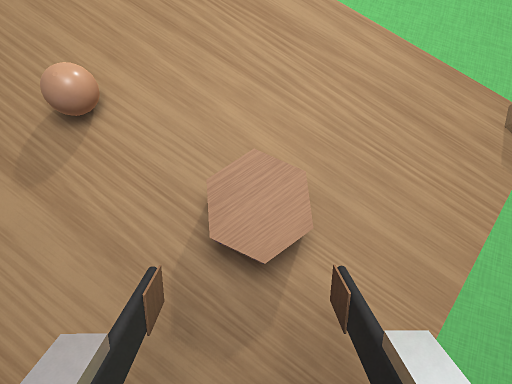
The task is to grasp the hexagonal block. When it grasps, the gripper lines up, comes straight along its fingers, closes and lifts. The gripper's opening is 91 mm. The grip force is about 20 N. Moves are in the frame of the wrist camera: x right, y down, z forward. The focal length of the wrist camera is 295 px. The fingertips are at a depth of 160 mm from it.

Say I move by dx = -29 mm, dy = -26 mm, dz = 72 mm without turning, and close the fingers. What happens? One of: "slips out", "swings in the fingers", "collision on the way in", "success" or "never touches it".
collision on the way in

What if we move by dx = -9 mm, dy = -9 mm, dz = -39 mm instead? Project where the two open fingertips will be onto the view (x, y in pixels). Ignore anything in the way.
(109, 292) and (332, 290)

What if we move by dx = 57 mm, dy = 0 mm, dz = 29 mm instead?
(267, 269) and (409, 268)

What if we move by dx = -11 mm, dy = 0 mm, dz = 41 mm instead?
(166, 264) and (300, 263)
